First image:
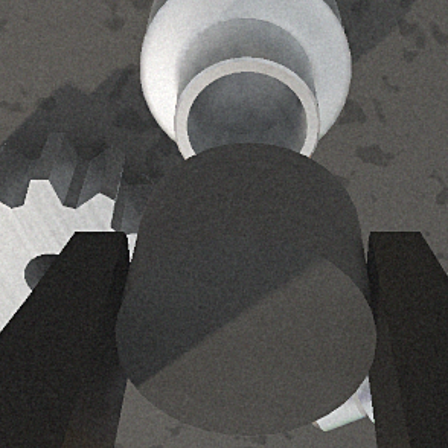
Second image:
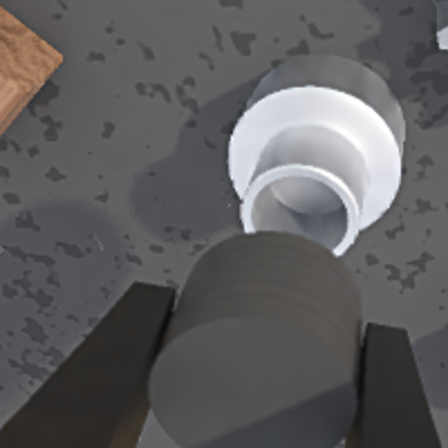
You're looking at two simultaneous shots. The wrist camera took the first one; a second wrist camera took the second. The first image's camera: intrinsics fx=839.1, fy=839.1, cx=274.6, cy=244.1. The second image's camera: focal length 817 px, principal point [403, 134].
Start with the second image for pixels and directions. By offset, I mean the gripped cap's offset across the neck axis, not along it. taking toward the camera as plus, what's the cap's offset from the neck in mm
+2 mm
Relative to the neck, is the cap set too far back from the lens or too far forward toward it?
Too far forward toward the lens, 2 mm.
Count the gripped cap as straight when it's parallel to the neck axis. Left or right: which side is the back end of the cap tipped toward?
Right
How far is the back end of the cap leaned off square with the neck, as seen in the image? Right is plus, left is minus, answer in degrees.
2°
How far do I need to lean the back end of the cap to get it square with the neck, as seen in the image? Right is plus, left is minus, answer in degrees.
-2°
